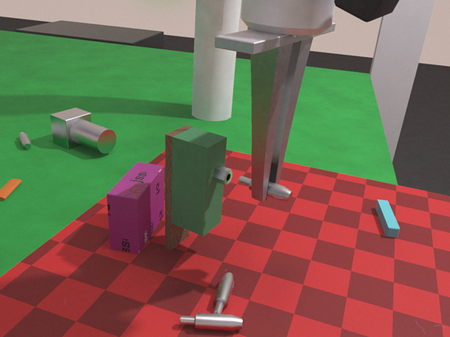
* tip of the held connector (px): (239, 179)
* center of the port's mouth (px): (228, 177)
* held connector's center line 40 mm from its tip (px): (287, 195)
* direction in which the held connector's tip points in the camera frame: [-0.85, -0.29, 0.44]
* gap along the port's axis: 0.7 cm
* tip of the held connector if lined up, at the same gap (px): (235, 179)
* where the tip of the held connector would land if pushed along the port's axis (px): (232, 176)
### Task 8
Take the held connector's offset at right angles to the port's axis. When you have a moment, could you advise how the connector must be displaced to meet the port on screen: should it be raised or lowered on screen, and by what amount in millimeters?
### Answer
Lowered, 2 mm
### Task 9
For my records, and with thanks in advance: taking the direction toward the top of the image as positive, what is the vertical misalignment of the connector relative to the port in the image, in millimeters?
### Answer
+2 mm
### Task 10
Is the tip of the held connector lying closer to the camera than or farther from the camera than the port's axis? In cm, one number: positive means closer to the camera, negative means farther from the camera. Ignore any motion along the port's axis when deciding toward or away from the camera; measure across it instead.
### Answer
-0.6
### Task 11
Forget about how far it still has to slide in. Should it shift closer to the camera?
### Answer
Yes
